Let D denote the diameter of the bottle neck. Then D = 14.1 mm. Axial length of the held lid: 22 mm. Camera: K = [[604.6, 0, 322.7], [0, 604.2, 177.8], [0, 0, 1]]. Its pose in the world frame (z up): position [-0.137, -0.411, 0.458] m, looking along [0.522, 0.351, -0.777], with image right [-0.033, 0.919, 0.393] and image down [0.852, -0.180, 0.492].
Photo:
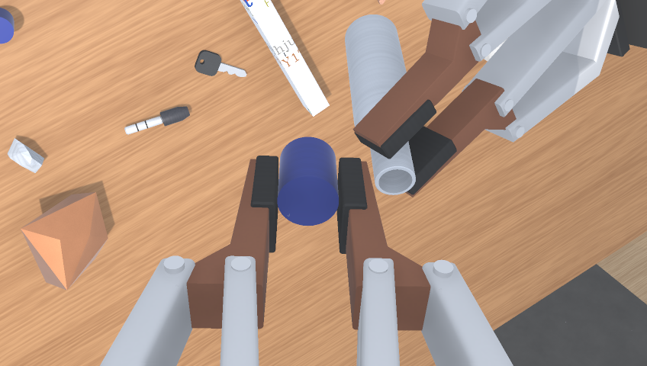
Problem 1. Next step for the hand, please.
Tilt the held lid's rear end 10° to the far side, pivoting on its leading end. Shift the held lid 28.2 mm right and 16.5 mm to the far side. Then guide it straight on.
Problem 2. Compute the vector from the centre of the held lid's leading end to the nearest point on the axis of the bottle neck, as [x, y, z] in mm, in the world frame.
[11.8, 29.4, 8.1]
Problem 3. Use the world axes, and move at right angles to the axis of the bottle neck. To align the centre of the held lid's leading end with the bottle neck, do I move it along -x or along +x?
+x
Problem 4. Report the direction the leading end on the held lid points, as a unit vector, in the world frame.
[-0.05, 0.37, -0.93]
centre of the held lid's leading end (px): x=307, y=160
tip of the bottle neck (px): x=395, y=181
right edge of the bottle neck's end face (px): x=415, y=179
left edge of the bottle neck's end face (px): x=375, y=183
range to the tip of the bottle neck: 20.9 cm
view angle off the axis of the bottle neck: 46°
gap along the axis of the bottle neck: 2.7 mm
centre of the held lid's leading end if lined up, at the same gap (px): x=396, y=187
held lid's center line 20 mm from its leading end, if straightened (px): x=309, y=206
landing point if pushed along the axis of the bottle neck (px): x=307, y=154
